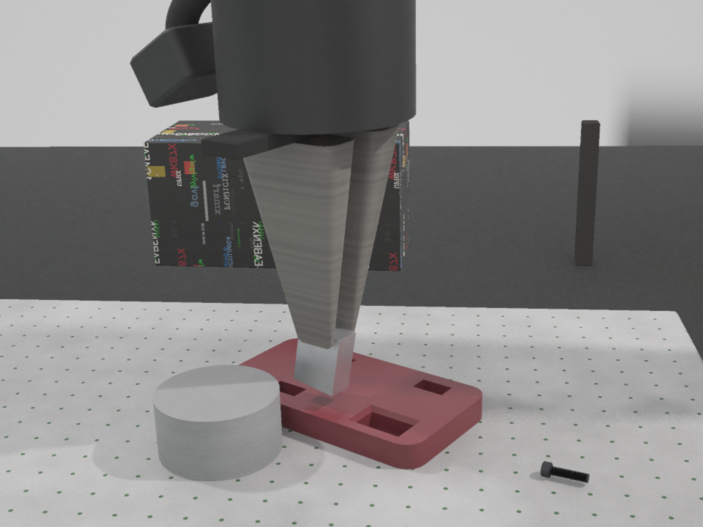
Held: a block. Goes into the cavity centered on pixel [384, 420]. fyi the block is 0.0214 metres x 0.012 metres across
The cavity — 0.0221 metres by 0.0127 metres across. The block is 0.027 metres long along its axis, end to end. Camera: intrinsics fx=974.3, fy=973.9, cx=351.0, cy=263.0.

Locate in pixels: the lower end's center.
(320, 383)
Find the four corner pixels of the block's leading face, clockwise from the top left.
(293, 378), (310, 370), (348, 387), (331, 396)
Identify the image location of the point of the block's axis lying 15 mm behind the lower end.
(324, 352)
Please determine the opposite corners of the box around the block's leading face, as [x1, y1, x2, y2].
[293, 370, 348, 396]
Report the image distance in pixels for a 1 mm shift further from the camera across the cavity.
1.1
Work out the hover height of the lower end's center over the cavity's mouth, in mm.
8.2 mm
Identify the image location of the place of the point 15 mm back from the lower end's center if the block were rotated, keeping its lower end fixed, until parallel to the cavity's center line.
(319, 352)
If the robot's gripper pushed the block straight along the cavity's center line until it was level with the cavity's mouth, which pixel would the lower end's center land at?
(321, 399)
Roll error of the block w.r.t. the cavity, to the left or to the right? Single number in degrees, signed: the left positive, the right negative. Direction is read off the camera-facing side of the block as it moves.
-1
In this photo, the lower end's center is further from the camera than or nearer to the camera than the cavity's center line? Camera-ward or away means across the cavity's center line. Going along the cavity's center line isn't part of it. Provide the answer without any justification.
Further
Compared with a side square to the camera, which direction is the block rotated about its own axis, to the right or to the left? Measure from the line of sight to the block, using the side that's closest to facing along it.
Left
